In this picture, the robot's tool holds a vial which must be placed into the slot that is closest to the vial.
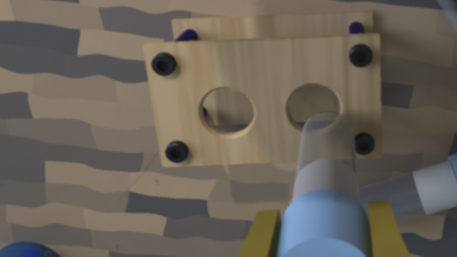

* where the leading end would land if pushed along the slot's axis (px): [328, 125]
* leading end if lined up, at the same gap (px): [313, 116]
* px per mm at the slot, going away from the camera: 3.1
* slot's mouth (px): [314, 109]
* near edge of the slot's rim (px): [315, 85]
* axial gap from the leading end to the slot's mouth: 4 mm
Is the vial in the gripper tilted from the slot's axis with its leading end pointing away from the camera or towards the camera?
away
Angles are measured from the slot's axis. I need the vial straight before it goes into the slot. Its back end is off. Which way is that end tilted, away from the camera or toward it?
Toward the camera.
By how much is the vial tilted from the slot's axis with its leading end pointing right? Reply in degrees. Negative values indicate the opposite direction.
0
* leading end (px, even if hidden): [328, 133]
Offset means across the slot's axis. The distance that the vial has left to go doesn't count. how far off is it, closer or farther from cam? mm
farther, 5 mm
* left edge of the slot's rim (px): [288, 108]
